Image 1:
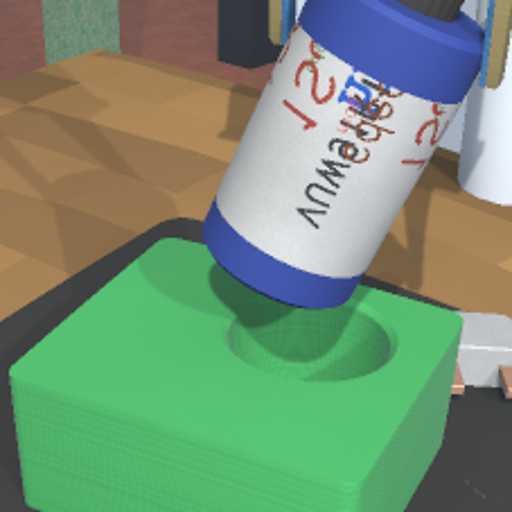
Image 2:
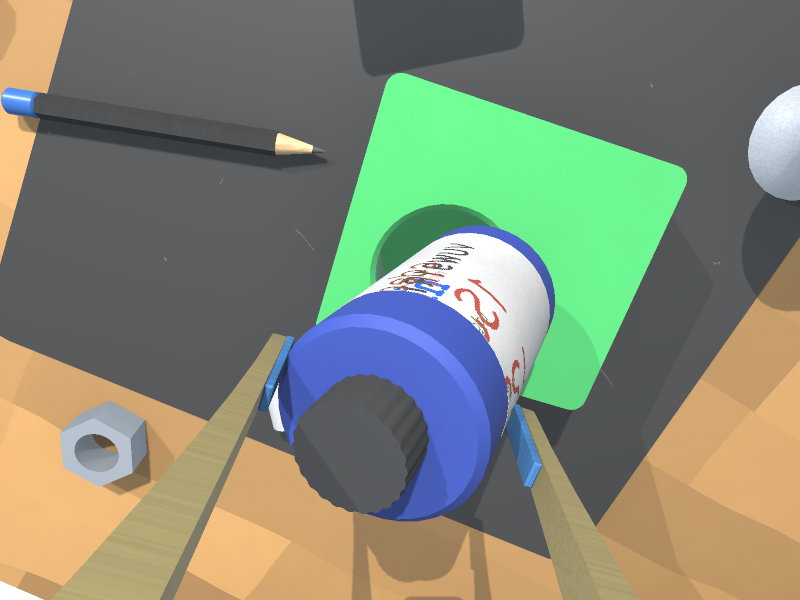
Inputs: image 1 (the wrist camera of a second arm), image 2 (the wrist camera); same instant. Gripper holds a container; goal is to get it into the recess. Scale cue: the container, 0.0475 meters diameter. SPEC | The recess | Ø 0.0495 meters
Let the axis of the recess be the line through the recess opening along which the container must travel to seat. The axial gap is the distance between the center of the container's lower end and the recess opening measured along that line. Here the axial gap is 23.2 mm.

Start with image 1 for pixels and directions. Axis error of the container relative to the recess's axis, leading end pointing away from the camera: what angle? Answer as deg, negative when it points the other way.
1
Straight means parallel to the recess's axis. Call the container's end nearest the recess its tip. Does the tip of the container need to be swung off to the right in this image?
Yes.
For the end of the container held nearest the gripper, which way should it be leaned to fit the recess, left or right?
left
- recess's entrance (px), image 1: [310, 332]
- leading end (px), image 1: [275, 262]
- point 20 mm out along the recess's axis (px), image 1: [314, 274]
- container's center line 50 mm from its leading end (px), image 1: [349, 118]
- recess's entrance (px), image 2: [443, 277]
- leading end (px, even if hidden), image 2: [482, 295]
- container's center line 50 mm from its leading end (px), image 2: [433, 354]
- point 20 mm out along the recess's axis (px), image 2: [446, 294]
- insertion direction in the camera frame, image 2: [0.00, -0.33, 0.94]
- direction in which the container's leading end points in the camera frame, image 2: [0.36, -0.31, 0.88]
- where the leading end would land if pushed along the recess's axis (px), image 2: [474, 275]
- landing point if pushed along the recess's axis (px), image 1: [272, 329]
